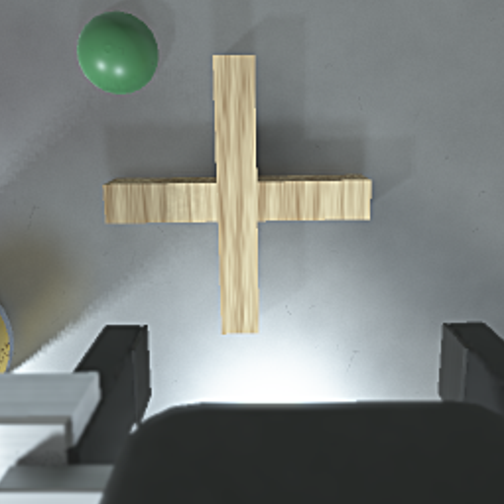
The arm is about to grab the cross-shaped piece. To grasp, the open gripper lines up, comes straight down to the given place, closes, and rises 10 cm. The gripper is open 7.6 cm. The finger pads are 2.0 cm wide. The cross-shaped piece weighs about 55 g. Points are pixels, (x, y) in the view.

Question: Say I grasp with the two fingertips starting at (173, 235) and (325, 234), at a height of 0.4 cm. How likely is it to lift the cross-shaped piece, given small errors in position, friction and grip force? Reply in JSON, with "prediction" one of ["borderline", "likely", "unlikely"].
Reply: {"prediction": "borderline"}
